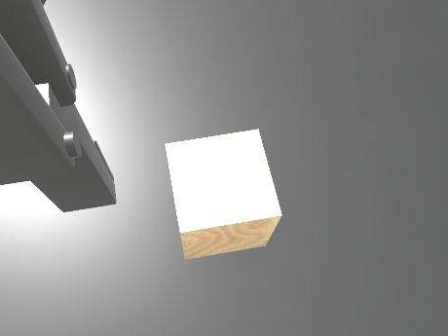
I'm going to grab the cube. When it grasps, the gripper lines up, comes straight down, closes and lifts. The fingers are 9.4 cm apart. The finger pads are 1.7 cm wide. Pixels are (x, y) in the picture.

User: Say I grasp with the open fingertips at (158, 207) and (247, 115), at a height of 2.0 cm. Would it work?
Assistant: No.
